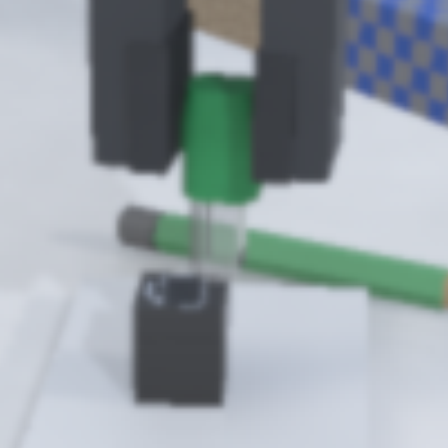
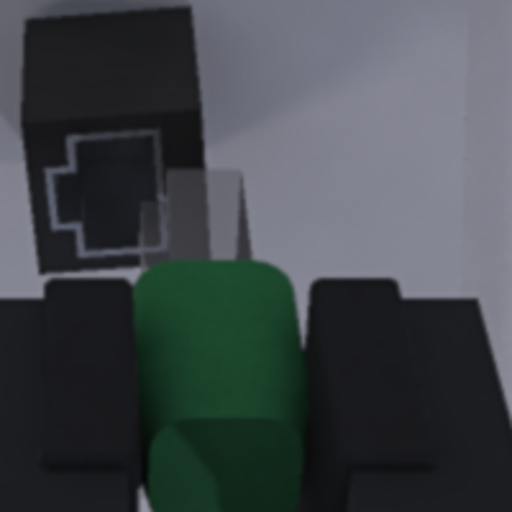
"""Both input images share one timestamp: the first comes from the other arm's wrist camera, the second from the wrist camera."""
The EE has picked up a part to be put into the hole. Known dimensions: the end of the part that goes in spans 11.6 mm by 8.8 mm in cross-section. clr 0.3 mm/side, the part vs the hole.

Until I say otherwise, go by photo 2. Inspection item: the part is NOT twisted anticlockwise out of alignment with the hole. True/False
True
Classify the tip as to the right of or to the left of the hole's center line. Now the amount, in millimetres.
right, 7.4 mm
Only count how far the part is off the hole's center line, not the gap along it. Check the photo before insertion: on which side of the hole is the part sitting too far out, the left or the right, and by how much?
The right, 7.4 mm
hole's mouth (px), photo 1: (182, 290)
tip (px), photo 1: (222, 269)
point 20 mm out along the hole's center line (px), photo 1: (181, 187)
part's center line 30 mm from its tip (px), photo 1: (224, 109)
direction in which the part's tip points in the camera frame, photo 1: [-0.07, 0.87, 0.48]
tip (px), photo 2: (201, 222)
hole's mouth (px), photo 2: (118, 194)
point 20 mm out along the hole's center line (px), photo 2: (122, 324)
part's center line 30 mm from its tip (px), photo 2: (221, 436)
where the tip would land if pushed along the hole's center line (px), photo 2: (198, 193)
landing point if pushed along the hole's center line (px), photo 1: (222, 294)
